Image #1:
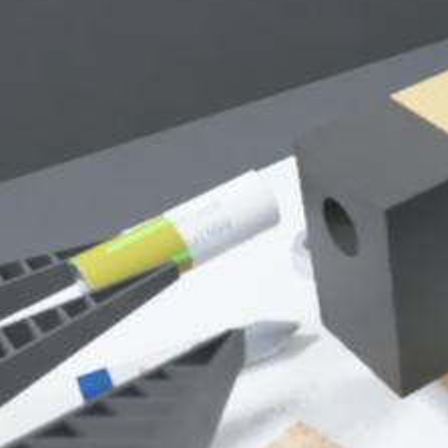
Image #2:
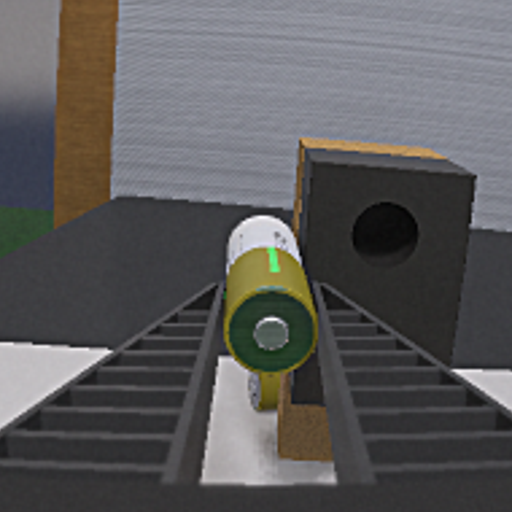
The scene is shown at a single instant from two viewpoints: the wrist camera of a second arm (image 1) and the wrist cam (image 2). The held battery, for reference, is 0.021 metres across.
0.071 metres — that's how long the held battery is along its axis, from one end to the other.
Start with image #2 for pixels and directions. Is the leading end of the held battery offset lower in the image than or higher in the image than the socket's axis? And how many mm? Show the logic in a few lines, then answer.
Leading end at (262, 249), socket at (385, 235)
Gap along the axis ≈ 7.0 mm
Pushed straight in, it lands at (262, 243)
Its miss has a component of 8.7 px down in the image
Scale that way ≈ 3.1 px/mm
Offset = 8.7 / 3.1 = 2.8 mm
So: 2.8 mm lower
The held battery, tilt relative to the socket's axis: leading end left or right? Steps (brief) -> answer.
Leading end at (262, 249)
50 mm back along its center line: (268, 302)
If it were straight, that would be at (261, 297)
The difference has a component of 6.2 px right
At about 4.12 px/mm, that's 6.2 / 4.12 = 1.5 mm
Its rear end leans asin(1.5 / 50) = 2° that way, so its leading end points left
So: left
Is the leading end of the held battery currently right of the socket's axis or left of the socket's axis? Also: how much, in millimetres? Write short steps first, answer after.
Leading end at (262, 249), socket at (385, 235)
Gap along the axis ≈ 7.0 mm
Pushed straight in, it lands at (262, 243)
Its miss has a component of 123.4 px left
Scale that way ≈ 3.17 px/mm
Offset = 123.4 / 3.17 = 38.9 mm
So: 38.9 mm left
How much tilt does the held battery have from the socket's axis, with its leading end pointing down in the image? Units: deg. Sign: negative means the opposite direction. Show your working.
Leading end at (262, 249)
50 mm back along its center line: (268, 302)
If it were straight, that would be at (261, 297)
The difference has a component of 5.7 px down in the image
At about 3.93 px/mm, that's 5.7 / 3.93 = 1.5 mm
Its rear end leans asin(1.5 / 50) = 2° that way, so its leading end points up in the image
So: -2
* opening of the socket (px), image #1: (340, 227)
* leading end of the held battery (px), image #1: (264, 198)
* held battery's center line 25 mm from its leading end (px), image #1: (204, 229)
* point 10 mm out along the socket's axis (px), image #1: (314, 239)
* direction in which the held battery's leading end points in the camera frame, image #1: [0.78, -0.48, 0.40]
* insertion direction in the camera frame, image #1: [0.80, -0.44, 0.40]
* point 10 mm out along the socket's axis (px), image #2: (390, 242)
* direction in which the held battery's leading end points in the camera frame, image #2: [-0.04, -0.32, 0.95]
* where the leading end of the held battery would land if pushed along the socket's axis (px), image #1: (281, 191)
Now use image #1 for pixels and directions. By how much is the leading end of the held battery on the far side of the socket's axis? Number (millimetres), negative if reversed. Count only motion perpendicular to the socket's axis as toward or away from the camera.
33.8
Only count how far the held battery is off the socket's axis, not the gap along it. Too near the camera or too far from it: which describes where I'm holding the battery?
Too far from it.
